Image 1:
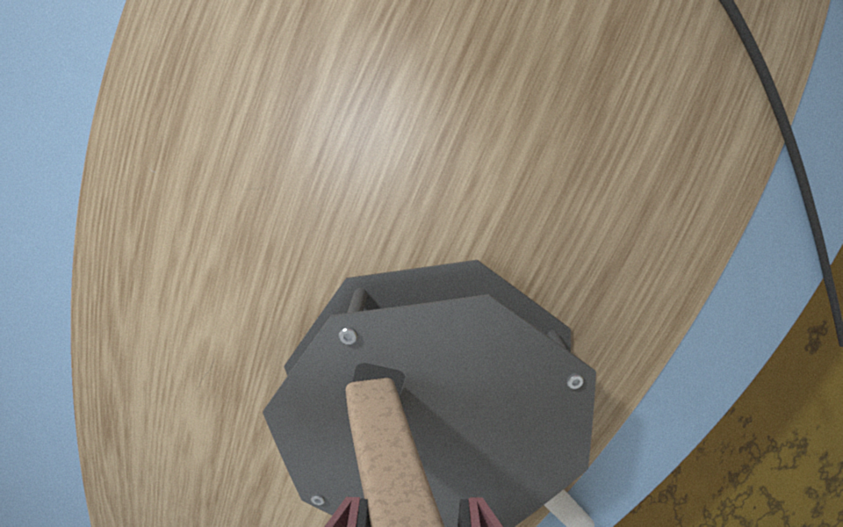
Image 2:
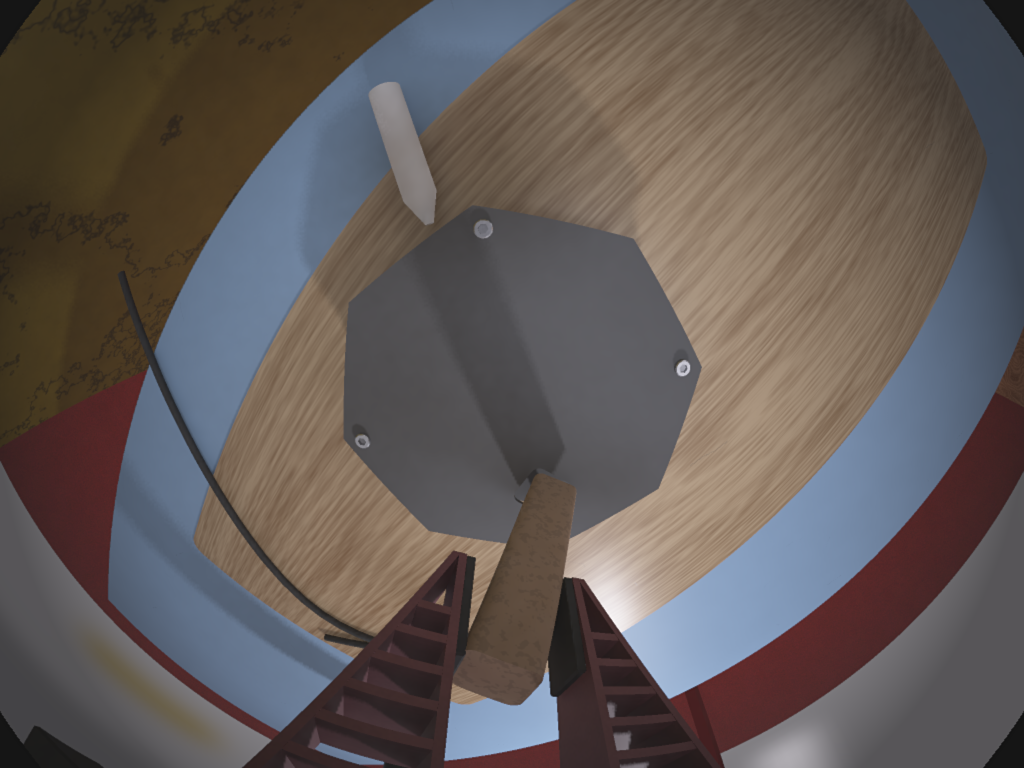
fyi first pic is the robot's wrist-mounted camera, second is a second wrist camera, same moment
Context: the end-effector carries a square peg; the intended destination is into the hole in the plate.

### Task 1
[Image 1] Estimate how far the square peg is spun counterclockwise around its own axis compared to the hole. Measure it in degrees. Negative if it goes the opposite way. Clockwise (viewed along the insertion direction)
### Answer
14

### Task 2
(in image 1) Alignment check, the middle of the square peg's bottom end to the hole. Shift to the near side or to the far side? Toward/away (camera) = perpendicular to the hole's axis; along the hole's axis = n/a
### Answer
near side

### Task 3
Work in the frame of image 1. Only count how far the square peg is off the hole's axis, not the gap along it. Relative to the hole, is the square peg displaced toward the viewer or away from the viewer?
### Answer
Away from the viewer
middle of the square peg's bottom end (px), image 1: [371, 399]
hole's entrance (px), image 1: [377, 386]
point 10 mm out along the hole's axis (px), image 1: [374, 405]
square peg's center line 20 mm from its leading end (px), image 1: [381, 441]
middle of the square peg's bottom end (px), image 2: [549, 497]
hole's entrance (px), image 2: [542, 492]
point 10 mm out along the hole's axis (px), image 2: [544, 509]
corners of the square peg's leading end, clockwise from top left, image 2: [536, 470], [579, 487], [561, 522], [521, 506]
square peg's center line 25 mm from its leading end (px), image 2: [538, 538]
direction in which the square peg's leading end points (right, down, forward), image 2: [0.22, -0.21, 0.95]
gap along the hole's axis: 4.8 mm
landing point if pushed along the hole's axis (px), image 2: [548, 489]
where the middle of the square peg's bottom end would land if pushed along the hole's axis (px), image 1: [372, 390]

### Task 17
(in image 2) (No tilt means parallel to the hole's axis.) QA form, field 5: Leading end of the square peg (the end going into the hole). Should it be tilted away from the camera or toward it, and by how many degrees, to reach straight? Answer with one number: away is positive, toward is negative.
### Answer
-8°

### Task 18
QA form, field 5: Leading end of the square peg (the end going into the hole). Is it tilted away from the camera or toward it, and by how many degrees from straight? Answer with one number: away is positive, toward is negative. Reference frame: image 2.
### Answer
8°
